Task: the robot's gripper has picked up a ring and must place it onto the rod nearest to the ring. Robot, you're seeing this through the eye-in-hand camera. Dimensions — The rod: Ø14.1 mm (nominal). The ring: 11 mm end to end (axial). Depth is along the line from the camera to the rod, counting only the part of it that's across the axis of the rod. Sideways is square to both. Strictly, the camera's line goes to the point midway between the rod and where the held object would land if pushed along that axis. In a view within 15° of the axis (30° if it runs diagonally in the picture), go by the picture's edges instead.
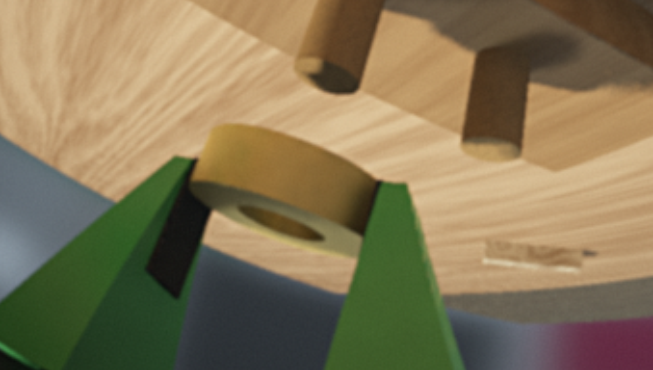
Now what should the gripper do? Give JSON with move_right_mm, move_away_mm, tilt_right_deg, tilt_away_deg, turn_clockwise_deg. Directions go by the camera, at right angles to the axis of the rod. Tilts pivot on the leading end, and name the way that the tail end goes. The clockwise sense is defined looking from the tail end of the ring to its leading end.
{"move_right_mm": 0.1, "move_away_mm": 0.2, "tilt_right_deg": 2, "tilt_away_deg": 0, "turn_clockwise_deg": 0}
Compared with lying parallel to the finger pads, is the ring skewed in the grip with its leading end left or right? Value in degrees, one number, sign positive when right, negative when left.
6
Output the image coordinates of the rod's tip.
[326, 77]
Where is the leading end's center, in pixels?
[297, 170]
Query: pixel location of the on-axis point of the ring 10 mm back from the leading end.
[282, 220]
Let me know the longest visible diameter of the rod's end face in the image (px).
70 px
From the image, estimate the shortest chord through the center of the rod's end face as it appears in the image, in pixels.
30 px
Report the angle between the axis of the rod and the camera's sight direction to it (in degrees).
64 degrees
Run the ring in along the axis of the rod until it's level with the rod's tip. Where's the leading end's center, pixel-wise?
[326, 77]
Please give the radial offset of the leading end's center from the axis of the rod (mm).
0.2 mm
